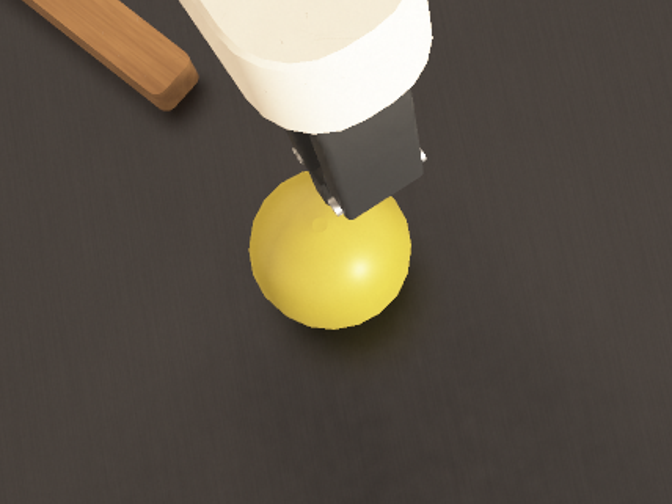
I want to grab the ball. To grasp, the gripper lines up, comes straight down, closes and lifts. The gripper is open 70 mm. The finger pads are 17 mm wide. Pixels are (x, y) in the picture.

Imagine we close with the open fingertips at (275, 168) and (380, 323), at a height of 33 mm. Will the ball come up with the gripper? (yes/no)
yes
